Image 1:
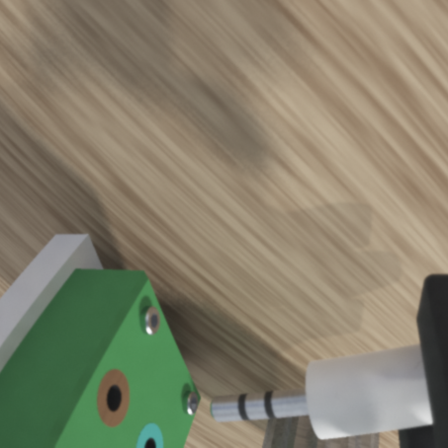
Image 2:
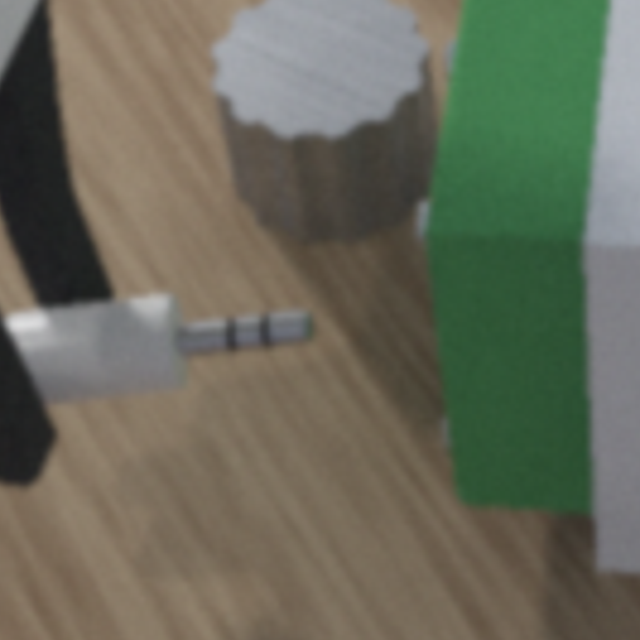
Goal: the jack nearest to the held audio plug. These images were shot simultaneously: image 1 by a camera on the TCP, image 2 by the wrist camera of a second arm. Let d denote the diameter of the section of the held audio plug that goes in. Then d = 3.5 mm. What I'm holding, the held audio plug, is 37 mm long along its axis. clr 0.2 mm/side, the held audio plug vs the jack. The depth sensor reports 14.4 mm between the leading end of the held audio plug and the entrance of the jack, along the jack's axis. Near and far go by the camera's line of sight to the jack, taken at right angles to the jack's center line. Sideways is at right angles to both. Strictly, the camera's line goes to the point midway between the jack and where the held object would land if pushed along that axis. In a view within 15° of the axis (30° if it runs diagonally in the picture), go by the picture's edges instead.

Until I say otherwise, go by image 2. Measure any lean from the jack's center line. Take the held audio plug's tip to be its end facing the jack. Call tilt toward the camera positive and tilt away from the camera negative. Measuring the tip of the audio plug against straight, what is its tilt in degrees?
-3°
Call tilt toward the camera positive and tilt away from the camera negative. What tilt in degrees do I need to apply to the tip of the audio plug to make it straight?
+3°
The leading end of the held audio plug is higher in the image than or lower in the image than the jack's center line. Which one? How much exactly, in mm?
0.4 mm higher
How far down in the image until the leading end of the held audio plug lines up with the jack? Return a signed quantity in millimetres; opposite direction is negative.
+0.4
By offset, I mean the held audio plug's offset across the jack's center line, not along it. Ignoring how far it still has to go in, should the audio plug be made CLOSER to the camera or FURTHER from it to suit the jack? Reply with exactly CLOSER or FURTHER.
CLOSER
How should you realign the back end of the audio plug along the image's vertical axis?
Tilt it up
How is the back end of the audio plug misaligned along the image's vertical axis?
Tilted down
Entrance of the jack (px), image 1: x=114, y=398
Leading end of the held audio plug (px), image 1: x=214, y=409
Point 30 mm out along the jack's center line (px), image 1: x=331, y=419
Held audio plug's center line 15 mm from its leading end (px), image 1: x=325, y=398
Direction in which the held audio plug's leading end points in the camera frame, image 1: [-0.97, 0.21, 0.16]
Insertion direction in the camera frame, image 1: [-0.99, 0.03, 0.14]
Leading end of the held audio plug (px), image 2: x=312, y=325
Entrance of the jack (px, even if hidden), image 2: x=449, y=336
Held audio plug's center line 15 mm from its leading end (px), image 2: x=168, y=343
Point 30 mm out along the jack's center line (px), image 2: x=158, y=321
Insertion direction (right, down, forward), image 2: [0.99, 0.05, -0.13]
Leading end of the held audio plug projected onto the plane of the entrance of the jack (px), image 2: x=452, y=333
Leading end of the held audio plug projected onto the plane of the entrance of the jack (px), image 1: x=121, y=397
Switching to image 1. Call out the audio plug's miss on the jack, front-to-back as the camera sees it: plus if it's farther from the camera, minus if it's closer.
+2.0 mm
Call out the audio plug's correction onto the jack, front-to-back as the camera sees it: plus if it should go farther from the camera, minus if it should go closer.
-2.0 mm
